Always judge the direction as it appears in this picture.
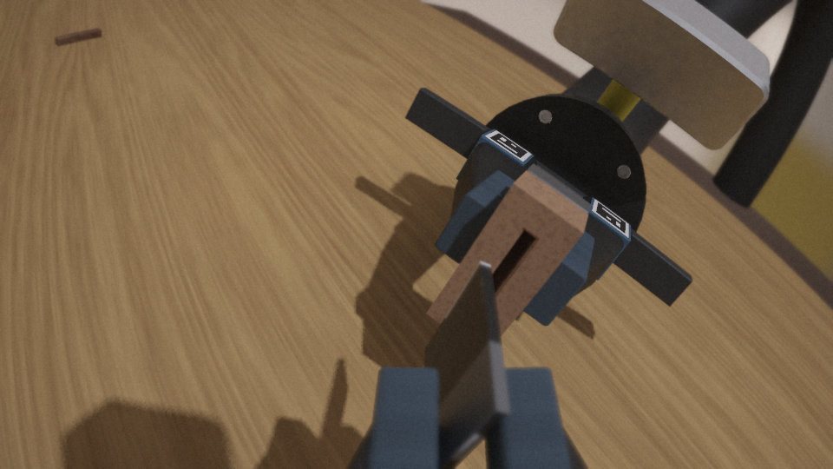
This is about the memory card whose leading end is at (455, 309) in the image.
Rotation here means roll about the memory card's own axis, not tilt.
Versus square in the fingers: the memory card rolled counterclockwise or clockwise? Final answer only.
clockwise

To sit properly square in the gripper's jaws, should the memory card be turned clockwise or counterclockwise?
counterclockwise
